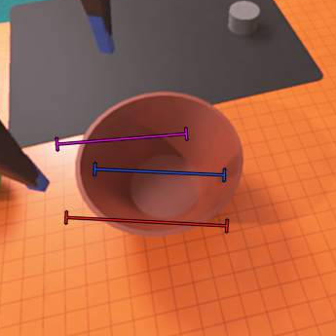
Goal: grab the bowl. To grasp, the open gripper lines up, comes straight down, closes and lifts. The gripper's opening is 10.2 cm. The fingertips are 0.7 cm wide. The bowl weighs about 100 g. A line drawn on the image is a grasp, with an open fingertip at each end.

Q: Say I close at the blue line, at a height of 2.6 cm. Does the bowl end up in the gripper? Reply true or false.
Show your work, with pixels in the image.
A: Open fingertips: [94, 169] and [224, 175]
Way in: a finger hits the bowl at [82, 149].
Answer: false
